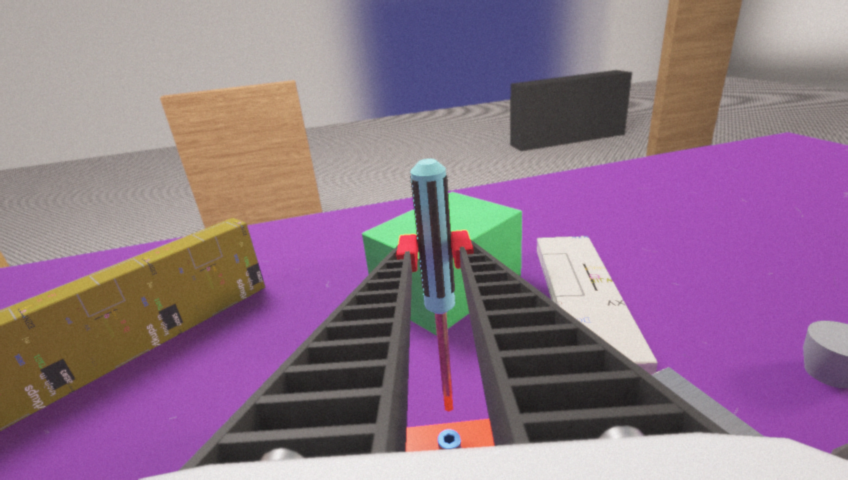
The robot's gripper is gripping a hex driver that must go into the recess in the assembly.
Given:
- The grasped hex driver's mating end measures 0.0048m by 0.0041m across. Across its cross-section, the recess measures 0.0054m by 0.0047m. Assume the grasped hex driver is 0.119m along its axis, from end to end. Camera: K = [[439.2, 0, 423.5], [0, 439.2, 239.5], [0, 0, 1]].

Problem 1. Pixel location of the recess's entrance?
x=449, y=438
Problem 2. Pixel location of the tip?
x=448, y=408
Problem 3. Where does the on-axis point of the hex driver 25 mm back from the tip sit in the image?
x=445, y=367
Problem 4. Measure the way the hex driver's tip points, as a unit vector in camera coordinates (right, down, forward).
[0.09, 0.89, 0.45]
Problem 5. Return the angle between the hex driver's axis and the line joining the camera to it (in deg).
42.0
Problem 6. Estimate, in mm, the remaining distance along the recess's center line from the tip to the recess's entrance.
9.2 mm
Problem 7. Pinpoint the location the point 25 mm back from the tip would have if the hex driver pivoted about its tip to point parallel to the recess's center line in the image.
x=445, y=367
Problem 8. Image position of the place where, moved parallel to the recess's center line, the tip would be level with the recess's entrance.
x=450, y=422
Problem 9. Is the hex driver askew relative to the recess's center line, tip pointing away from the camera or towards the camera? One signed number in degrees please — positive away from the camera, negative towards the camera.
-0.2
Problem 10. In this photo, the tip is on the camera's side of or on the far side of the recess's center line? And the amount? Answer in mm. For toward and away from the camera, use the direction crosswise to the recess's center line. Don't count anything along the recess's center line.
9.0 mm to the far side
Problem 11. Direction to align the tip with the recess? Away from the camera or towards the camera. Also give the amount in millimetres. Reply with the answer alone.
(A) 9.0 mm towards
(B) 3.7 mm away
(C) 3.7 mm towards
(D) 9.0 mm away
A
